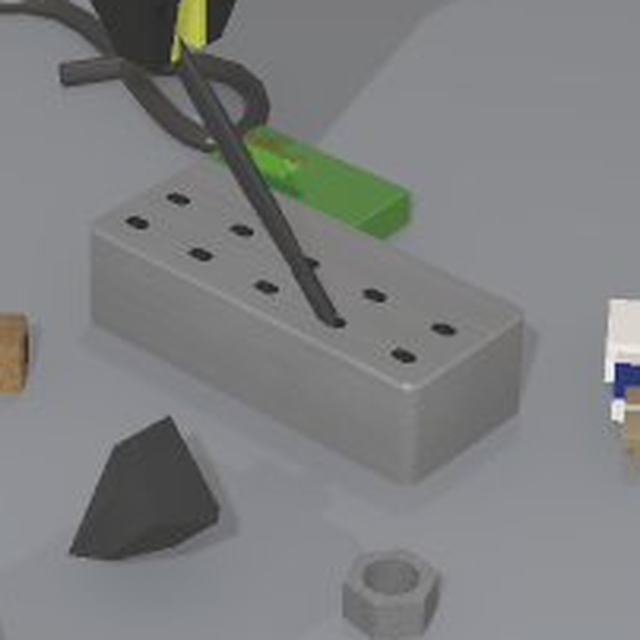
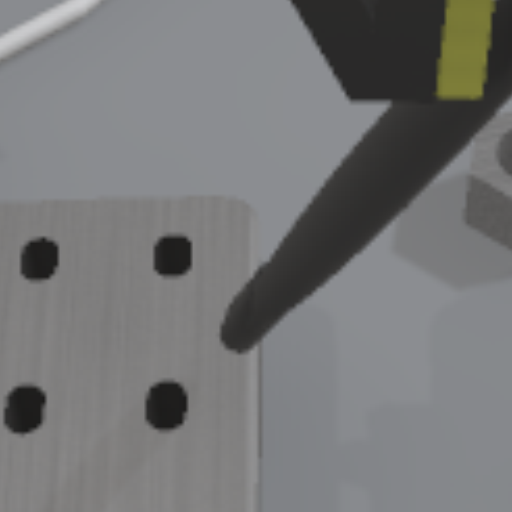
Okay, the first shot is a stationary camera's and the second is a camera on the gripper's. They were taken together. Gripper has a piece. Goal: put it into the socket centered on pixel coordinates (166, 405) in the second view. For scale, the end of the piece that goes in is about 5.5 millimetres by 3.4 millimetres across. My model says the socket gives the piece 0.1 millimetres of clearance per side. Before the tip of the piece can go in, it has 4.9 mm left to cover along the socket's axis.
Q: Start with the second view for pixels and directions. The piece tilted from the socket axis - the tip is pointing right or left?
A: Left
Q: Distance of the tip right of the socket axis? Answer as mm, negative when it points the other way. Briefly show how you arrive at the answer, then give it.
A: Tip at (237, 329), socket at (166, 405)
Gap along the axis ≈ 4.9 mm
Pushed straight in, it lands at (238, 363)
Its miss has a component of 74.8 px right
Scale that way ≈ 11.16 px/mm
Offset = 74.8 / 11.16 = 6.7 mm
Answer: 6.7
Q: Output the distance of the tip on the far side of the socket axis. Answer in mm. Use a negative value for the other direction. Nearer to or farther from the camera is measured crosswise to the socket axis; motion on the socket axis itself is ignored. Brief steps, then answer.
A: The second view: tip at (237, 329), socket at (166, 405)
The first view: tip at (332, 323), socket at (334, 321)
Let g be the gap along the axis, d the offset away from the second view's camera, and s the offset to the right in the second view
s ≈ 6.7 mm
In the second view it looks 6.2 mm out along the axis: 0.61 g + 0.79 d - 0.03 s = 6.2
In the first view it looks -0.4 mm out along the axis: 0.83 g - 0.33 d - 0.45 s = -0.4
Solving: g = 4.9 mm, d = 4.3 mm
Answer: 4.3
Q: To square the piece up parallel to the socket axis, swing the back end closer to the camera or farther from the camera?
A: Farther
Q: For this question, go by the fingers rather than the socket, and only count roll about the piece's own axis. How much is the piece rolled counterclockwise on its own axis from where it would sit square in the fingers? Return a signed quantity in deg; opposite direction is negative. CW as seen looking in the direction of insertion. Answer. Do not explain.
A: -19
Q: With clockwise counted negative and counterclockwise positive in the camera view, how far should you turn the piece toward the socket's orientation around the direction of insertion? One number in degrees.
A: +16°
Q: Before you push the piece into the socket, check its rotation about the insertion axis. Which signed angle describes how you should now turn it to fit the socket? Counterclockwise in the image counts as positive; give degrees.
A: +16°
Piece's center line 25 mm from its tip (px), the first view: (274, 222)
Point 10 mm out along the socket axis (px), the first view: (335, 279)
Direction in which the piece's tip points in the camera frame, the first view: [0.45, 0.83, 0.34]
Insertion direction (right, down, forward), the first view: [-0.03, 0.88, 0.47]
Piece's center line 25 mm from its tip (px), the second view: (308, 251)
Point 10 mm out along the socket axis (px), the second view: (159, 335)
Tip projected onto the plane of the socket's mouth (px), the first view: (331, 343)
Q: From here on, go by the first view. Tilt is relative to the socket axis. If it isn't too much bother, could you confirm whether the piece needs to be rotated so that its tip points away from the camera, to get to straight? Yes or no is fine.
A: Yes
